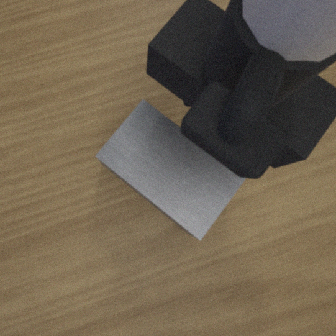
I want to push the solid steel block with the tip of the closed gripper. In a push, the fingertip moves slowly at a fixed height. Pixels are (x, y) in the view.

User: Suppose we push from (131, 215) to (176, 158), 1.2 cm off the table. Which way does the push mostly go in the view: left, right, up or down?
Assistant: up

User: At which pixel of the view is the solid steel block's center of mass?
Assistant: (167, 170)

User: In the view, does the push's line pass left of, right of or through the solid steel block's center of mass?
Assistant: Through it

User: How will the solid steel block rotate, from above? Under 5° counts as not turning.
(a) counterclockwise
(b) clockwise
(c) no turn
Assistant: c
